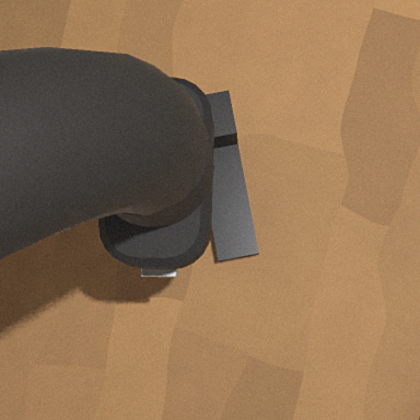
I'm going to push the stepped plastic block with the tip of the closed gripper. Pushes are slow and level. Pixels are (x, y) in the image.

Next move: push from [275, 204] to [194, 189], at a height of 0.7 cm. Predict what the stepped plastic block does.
It slides, and turns clockwise by about 45° (seen from above).
